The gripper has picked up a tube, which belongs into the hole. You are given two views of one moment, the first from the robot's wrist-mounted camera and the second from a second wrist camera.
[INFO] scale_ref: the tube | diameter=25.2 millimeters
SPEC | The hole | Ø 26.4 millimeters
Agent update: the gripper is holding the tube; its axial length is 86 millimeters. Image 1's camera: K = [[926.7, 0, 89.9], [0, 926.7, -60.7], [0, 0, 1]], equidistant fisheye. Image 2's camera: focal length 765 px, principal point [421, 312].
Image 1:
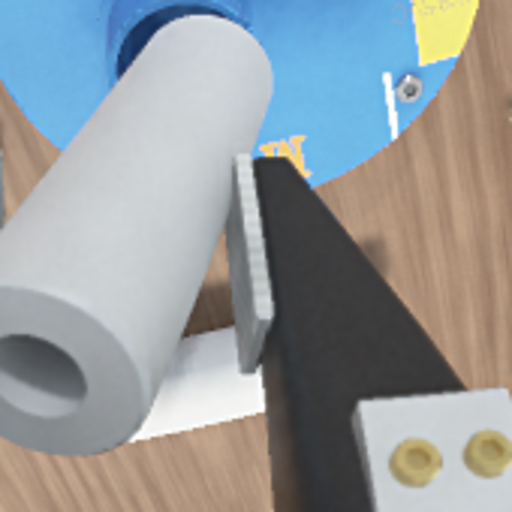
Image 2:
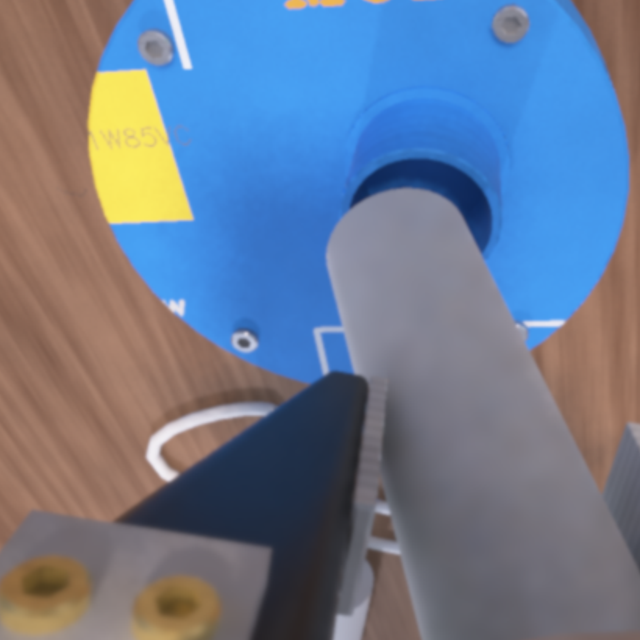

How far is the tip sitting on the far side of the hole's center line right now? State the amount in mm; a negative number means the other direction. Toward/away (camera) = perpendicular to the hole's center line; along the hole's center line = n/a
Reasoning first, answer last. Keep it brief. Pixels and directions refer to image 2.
Image 2: tip at [398, 250], hole at [420, 223]
Image 1: tip at [205, 79], hole at [184, 68]
Let g be the gap along the axis, d the offset away from image 2's camera, and s the offset to the right in image 2
s ≈ -3.3 mm
In image 2 it looks 5.1 mm out along the axis: 0.54 g + 0.84 d + 0.02 s = 5.1
In image 1 it looks 2.9 mm out along the axis: 0.39 g - 0.9 d - 0.17 s = 2.9
Solving: g = 8.1 mm, d = 0.9 mm
Answer: 0.9
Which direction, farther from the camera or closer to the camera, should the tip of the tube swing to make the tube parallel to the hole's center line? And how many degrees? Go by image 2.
Farther, 1°
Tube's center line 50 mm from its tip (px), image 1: [130, 214]
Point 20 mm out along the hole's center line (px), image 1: [193, 112]
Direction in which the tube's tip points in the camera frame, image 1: [0.32, -0.24, 0.92]
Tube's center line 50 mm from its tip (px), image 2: [484, 482]
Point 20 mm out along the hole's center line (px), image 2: [412, 289]
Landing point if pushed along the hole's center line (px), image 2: [401, 225]
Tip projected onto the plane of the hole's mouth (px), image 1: [201, 63]
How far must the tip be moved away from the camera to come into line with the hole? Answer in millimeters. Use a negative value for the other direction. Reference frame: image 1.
0.2
